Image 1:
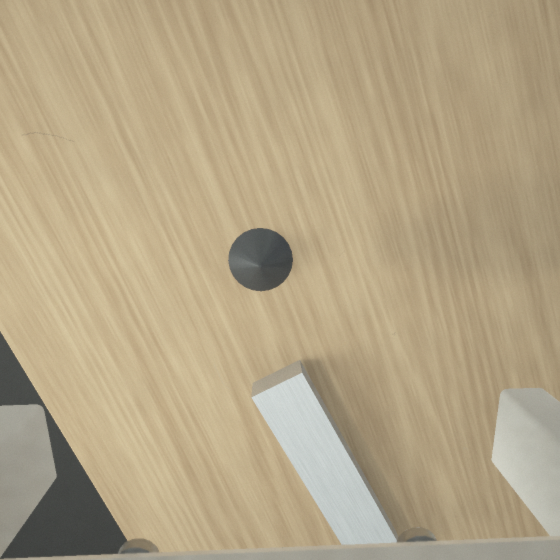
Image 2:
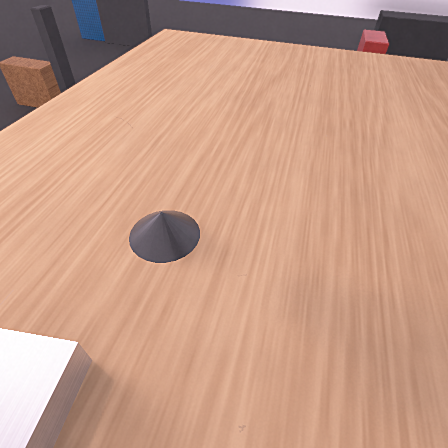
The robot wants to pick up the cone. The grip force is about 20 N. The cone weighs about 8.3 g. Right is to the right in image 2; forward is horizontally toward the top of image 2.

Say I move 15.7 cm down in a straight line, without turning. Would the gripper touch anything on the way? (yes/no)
no
